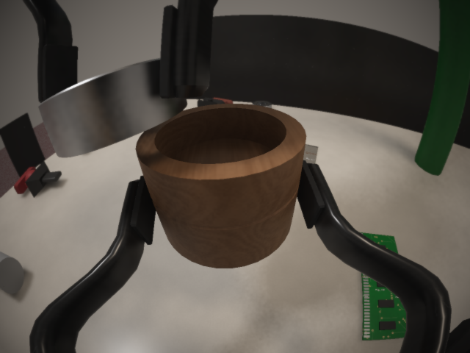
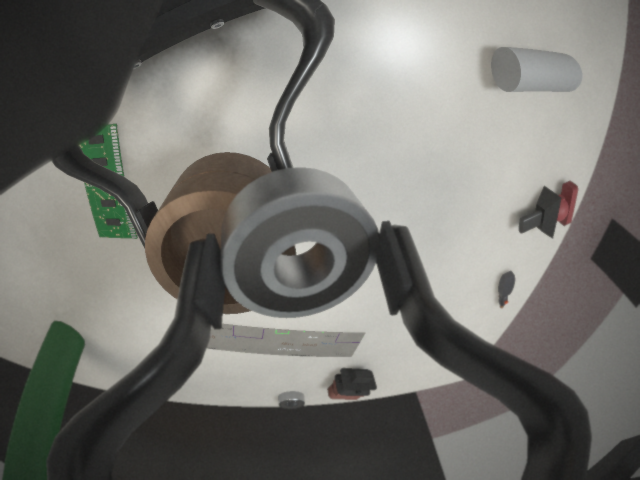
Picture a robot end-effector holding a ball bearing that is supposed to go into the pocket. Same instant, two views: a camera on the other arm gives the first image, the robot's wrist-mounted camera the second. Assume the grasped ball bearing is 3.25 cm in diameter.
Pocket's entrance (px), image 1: [219, 128]
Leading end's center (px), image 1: [119, 122]
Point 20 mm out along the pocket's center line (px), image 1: [213, 46]
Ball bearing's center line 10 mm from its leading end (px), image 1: [107, 80]
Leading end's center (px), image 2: [293, 234]
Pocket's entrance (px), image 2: [218, 262]
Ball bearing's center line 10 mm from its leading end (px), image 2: [303, 263]
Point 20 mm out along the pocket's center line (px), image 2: [209, 320]
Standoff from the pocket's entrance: 7 mm
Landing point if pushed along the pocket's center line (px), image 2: [291, 219]
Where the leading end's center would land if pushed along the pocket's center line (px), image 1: [127, 147]
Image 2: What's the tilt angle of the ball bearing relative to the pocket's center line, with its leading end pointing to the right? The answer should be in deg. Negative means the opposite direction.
-6.5
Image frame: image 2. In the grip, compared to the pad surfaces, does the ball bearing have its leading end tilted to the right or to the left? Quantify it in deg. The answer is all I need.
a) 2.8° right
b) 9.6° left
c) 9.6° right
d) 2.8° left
b
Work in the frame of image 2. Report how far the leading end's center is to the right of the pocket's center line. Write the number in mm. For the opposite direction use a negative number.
18
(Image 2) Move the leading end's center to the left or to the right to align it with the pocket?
Left
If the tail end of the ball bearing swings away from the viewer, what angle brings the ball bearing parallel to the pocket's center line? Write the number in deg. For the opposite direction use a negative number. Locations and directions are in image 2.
-1.2
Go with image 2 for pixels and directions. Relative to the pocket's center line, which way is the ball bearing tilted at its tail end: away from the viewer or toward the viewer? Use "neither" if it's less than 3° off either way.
neither
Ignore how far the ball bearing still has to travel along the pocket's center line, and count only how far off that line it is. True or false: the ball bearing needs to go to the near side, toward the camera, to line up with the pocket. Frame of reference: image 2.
False
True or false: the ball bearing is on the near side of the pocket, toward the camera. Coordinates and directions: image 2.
True
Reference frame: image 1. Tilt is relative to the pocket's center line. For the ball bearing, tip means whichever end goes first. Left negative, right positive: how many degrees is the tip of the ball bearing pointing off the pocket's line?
4.3°
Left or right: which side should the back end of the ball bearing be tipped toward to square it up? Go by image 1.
Right
